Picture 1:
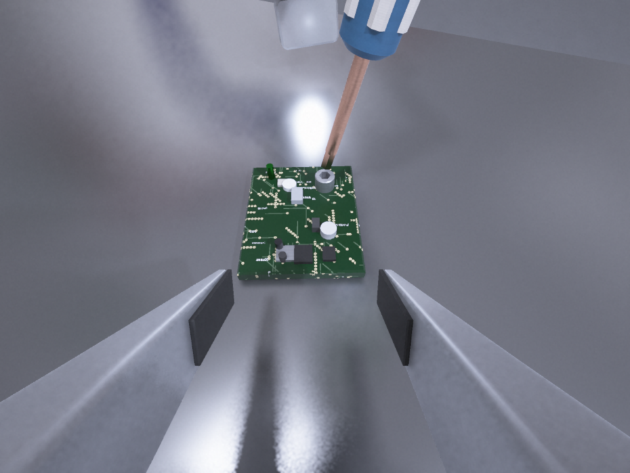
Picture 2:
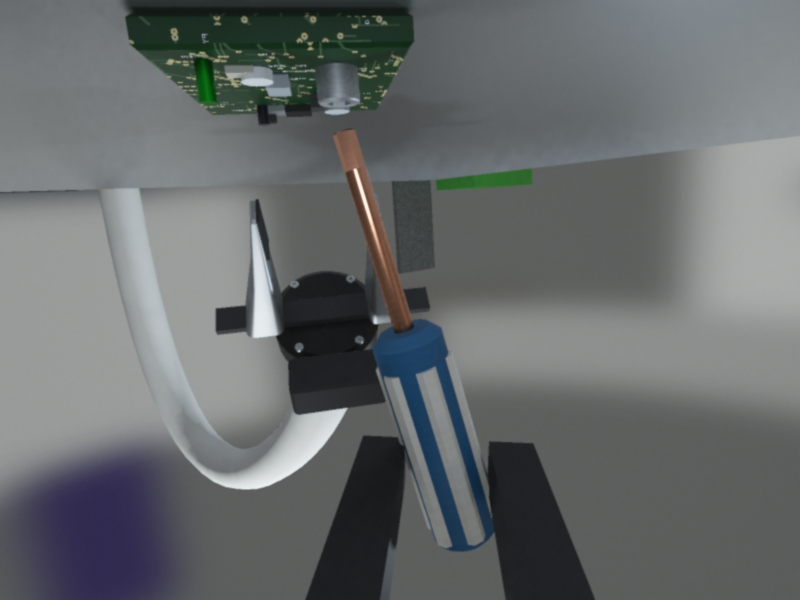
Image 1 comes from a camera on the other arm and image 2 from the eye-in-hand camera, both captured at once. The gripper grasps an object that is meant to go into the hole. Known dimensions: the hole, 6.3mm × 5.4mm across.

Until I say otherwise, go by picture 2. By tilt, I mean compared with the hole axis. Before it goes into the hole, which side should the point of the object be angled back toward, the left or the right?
It should be angled back toward the right.

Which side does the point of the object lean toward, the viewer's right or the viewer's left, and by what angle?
The viewer's left, 13°
